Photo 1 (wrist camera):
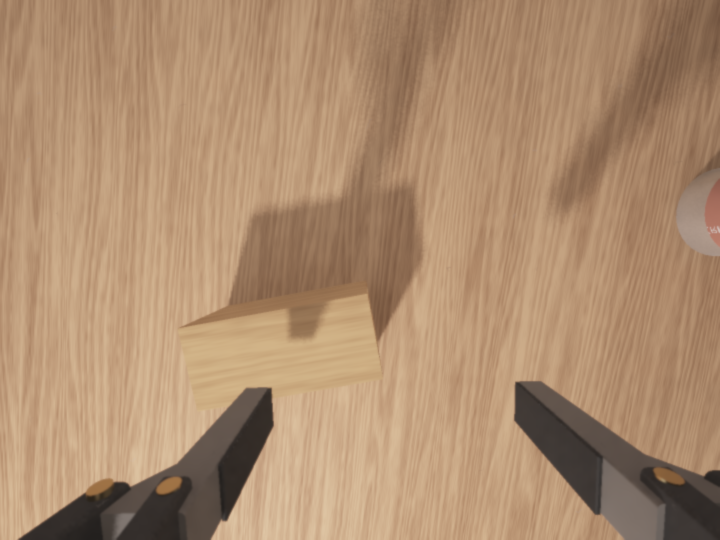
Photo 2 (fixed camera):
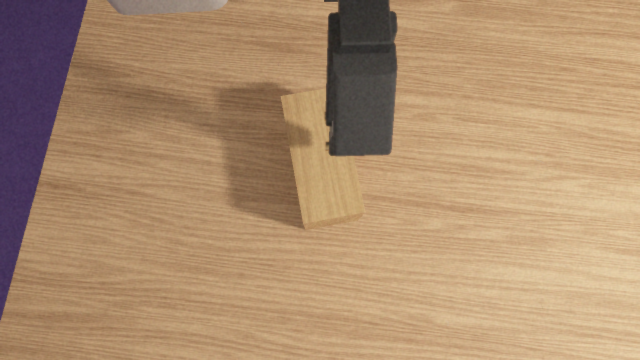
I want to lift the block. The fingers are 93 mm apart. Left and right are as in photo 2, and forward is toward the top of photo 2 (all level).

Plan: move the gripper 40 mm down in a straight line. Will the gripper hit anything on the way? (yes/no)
yes
